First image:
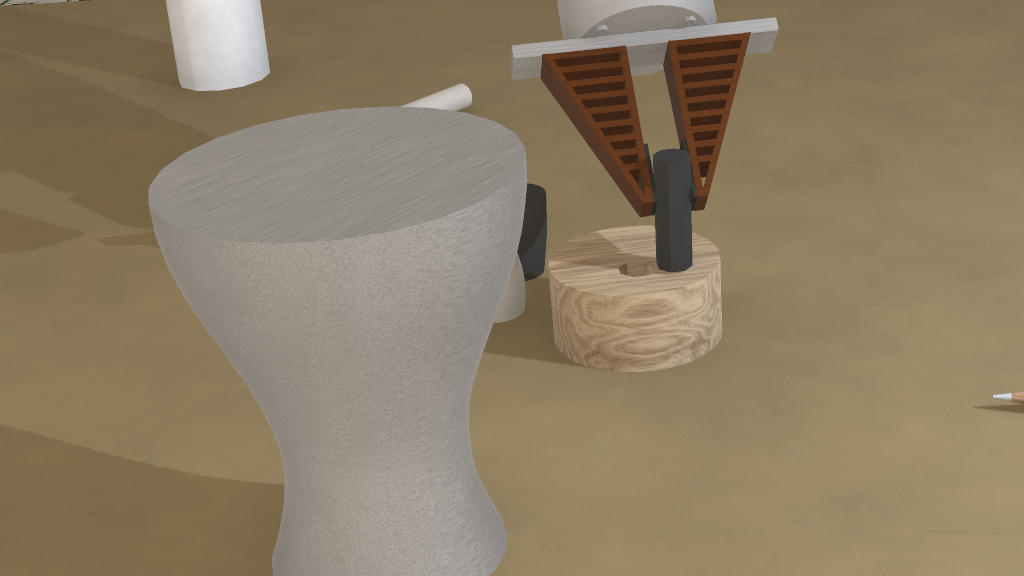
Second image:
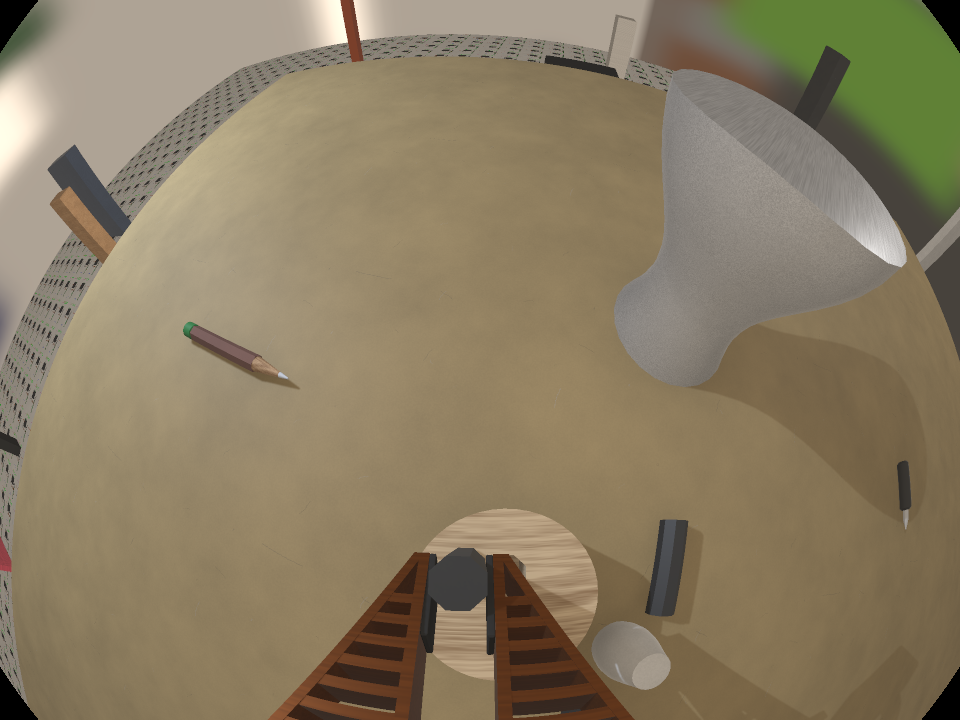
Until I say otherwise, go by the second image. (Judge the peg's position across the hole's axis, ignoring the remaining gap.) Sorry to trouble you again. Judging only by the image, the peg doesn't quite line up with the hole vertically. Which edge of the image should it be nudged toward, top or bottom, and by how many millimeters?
Bottom, 4 mm

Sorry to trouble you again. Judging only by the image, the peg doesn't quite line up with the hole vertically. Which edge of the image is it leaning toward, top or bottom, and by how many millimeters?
Top, 4 mm

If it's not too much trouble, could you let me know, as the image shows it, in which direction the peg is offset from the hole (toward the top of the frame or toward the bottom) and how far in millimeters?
Toward the top of the frame, 4 mm

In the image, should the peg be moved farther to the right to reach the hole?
Yes

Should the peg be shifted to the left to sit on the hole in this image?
No

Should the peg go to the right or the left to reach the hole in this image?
The right

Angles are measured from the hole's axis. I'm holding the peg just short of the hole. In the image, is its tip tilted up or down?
Down

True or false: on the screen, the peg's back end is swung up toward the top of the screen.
True
